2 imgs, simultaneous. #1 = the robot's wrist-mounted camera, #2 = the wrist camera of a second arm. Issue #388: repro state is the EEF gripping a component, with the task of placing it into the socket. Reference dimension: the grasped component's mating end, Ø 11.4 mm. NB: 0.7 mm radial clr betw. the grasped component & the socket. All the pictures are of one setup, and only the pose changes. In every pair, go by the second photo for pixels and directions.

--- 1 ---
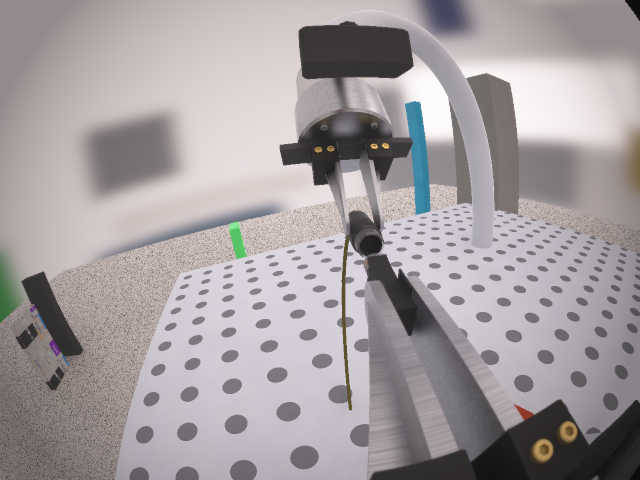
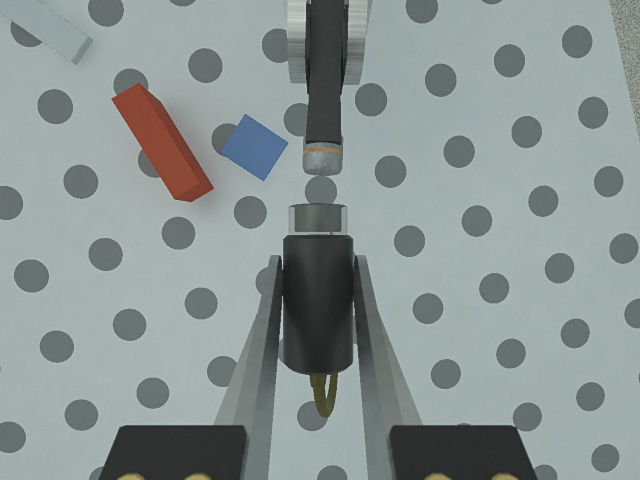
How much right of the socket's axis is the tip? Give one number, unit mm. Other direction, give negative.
1
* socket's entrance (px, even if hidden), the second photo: (318, 206)
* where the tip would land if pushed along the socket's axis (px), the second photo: (322, 207)

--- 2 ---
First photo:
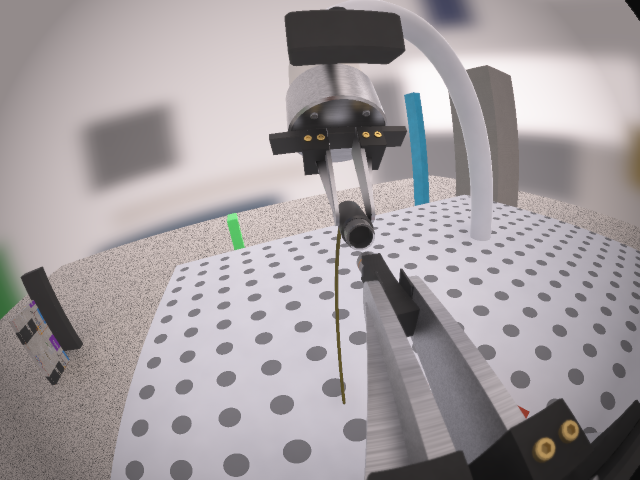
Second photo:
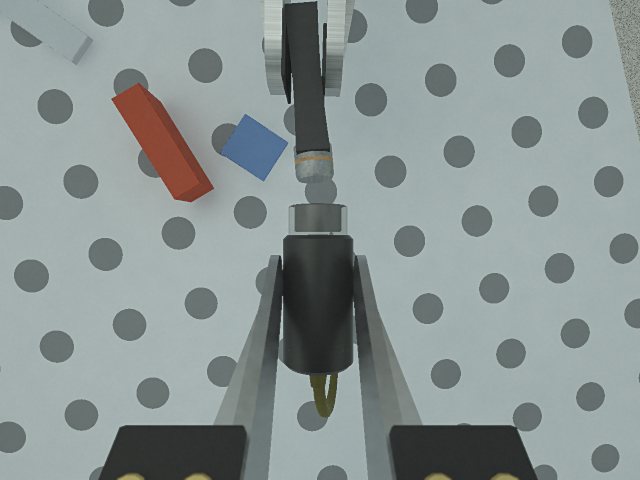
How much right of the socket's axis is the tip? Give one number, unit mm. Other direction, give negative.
-1
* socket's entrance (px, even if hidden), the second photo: (318, 206)
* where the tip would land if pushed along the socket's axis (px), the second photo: (315, 209)

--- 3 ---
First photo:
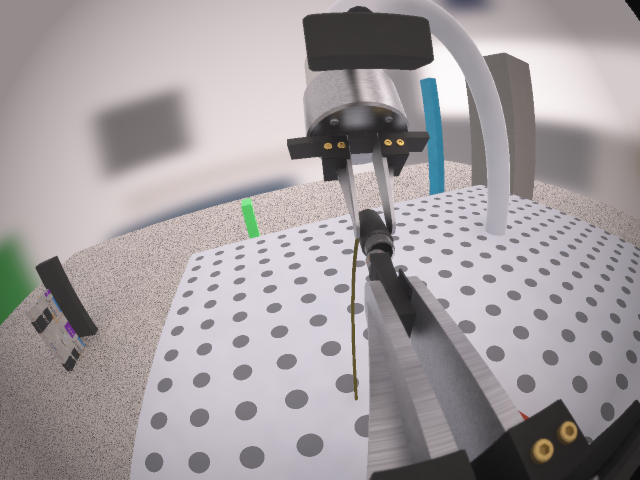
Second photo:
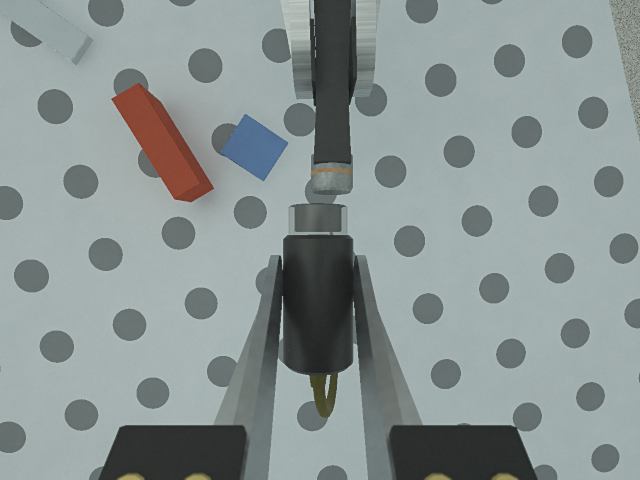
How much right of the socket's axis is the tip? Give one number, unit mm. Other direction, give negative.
4
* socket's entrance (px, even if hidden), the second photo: (318, 206)
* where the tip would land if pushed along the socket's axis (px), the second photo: (331, 206)

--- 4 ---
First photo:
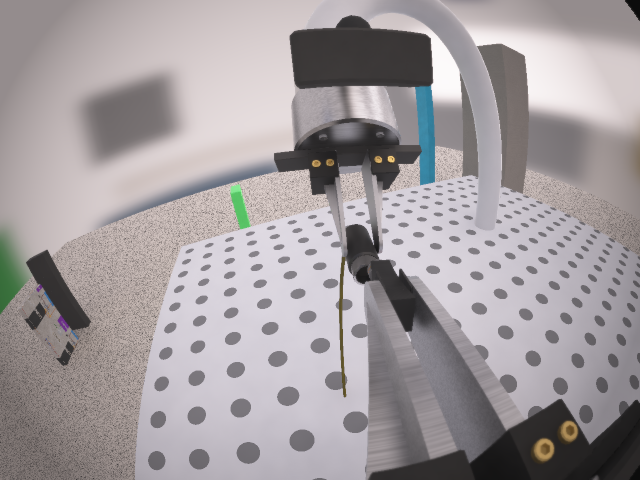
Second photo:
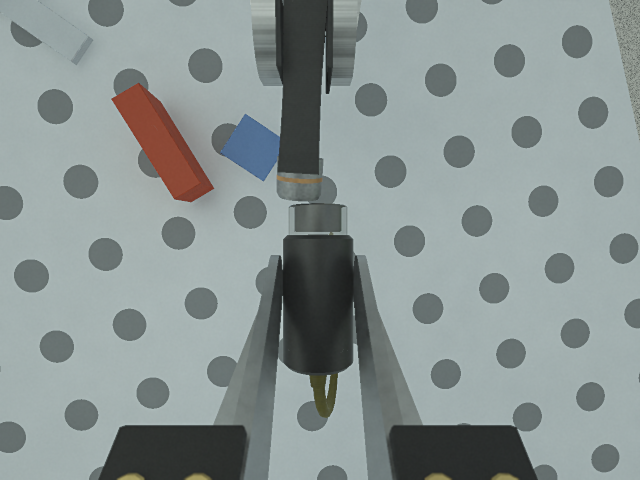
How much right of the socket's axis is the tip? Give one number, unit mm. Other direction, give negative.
-5
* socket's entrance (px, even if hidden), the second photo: (318, 206)
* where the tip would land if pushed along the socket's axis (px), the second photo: (298, 204)

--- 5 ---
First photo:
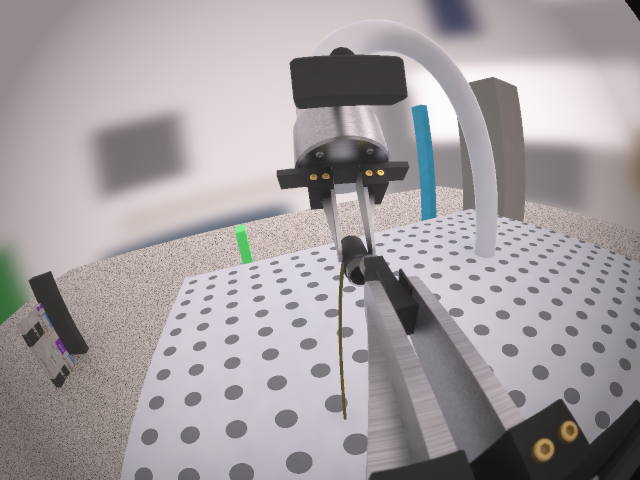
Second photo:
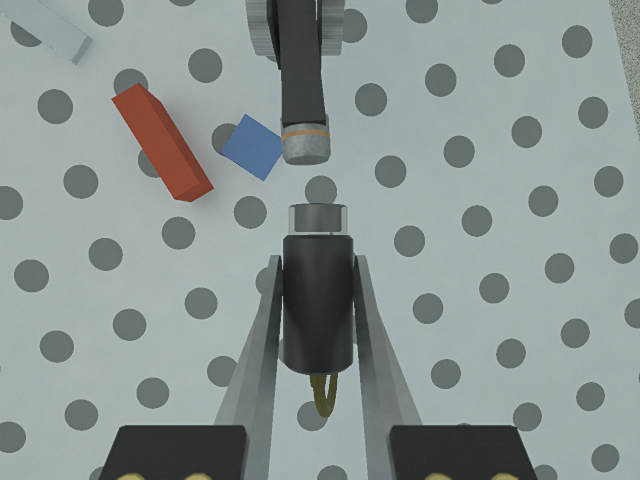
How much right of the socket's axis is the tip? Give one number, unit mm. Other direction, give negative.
-3
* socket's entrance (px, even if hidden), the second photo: (318, 206)
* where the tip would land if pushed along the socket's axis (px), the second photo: (307, 200)

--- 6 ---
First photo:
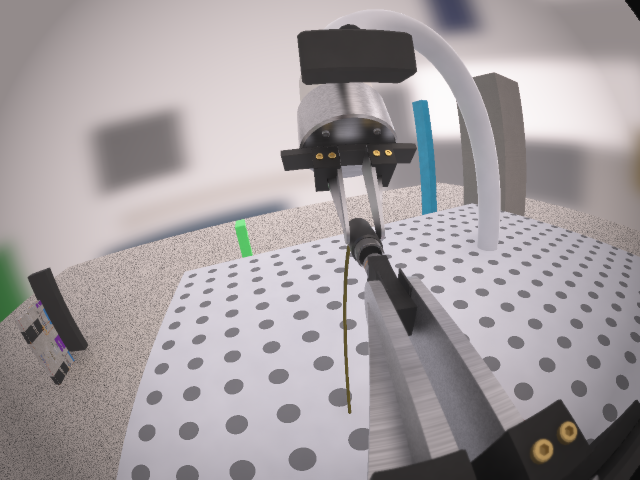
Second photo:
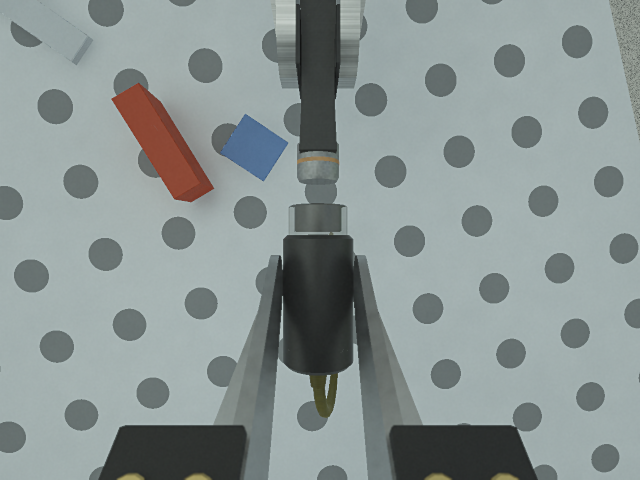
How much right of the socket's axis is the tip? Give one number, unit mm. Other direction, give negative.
0
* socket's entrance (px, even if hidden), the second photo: (318, 206)
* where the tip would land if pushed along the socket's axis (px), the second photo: (318, 206)
